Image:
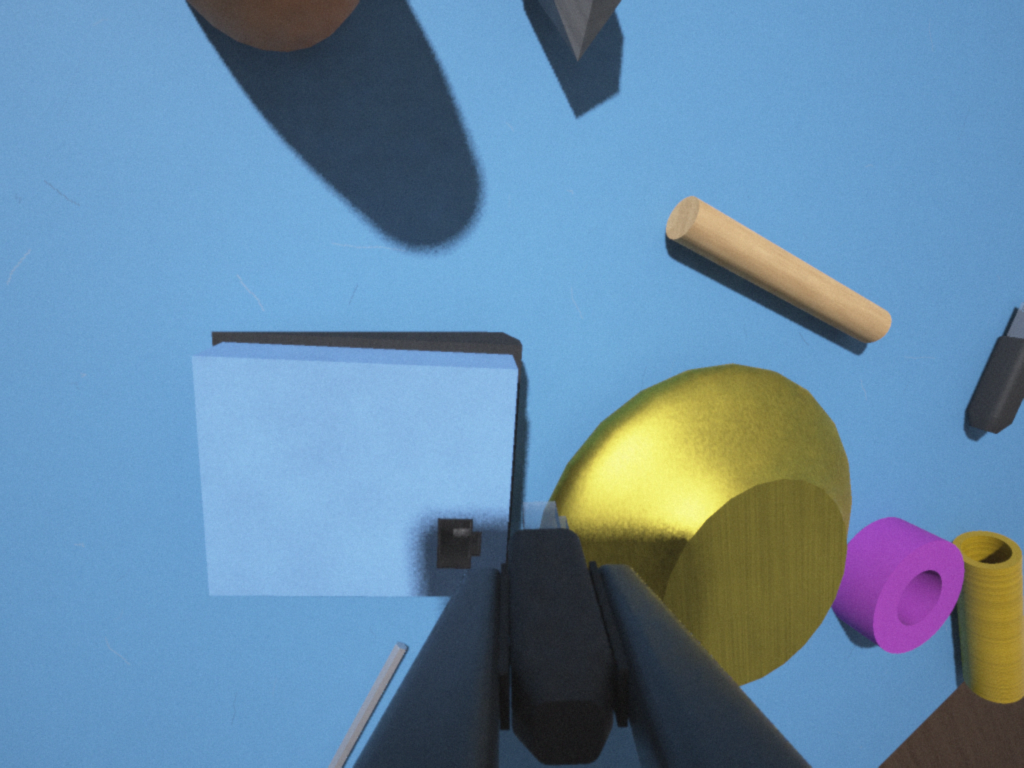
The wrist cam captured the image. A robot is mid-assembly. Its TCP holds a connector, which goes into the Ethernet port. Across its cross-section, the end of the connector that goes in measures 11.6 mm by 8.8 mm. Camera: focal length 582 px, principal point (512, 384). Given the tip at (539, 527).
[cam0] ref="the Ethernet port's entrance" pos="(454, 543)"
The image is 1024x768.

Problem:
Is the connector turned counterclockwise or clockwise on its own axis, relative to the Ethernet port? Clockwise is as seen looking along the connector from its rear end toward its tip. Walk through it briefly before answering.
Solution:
Across its tip, its midline runs from (517, 528) to (560, 527)
Matched to the Ethernet port, that would run from (517, 526) to (560, 528)
So it's rolled about 5° counterclockwise
Final answer: Counterclockwise
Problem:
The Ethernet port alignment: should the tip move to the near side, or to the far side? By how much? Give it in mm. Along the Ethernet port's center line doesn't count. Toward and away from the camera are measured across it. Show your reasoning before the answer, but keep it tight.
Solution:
Tip at (539, 527), Ethernet port at (454, 543)
Gap along the axis ≈ 17.3 mm
Pushed straight in, it lands at (529, 492)
Its miss has a component of 43.0 px to the near side
Scale that way ≈ 3.85 px/mm
Offset = 43.0 / 3.85 = 11.2 mm
Final answer: 11.2 mm to the far side
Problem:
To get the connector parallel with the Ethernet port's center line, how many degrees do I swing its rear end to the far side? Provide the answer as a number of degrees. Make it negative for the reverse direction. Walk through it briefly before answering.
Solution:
Tip at (539, 527)
50 mm back along its center line: (563, 706)
If it were straight, that would be at (589, 723)
The difference has a component of 19.5 px to the near side
At about 6.71 px/mm, that's 19.5 / 6.71 = 2.9 mm
Its rear end leans asin(2.9 / 50) = 3° that way, so its tip points to the far side
Final answer: 3
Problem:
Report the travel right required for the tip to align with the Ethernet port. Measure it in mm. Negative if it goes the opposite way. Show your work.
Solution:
Tip at (539, 527), Ethernet port at (454, 543)
Gap along the axis ≈ 17.3 mm
Pushed straight in, it lands at (529, 492)
Its miss has a component of 80.1 px right
Scale that way ≈ 4.23 px/mm
Offset = 80.1 / 4.23 = 18.9 mm
Final answer: -18.9
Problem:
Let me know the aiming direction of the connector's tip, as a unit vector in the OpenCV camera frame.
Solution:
[-0.01, -0.19, 0.98]
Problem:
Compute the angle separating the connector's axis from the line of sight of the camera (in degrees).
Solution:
25
